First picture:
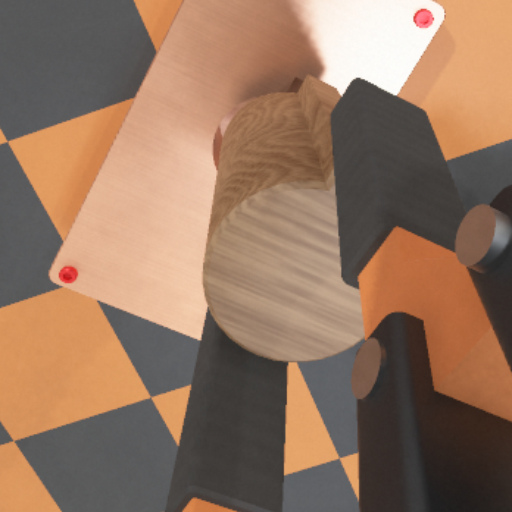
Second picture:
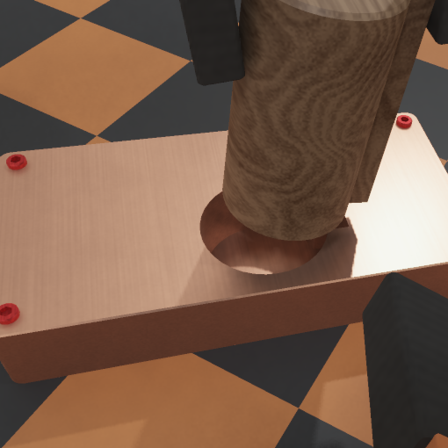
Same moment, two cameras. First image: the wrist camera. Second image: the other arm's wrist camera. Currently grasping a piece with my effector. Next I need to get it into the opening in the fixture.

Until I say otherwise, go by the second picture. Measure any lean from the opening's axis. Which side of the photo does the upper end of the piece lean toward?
The right.
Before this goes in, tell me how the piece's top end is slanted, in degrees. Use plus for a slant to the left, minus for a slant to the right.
-6.7°
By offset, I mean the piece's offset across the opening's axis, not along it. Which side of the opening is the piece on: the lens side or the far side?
the far side
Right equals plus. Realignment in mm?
-5.3 mm
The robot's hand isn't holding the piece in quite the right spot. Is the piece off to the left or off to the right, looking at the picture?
It's off to the right.
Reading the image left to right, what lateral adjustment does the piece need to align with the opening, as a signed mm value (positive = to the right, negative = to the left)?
-5.3 mm
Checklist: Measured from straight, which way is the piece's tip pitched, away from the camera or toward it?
The tip is pitched 1.9° toward the camera.
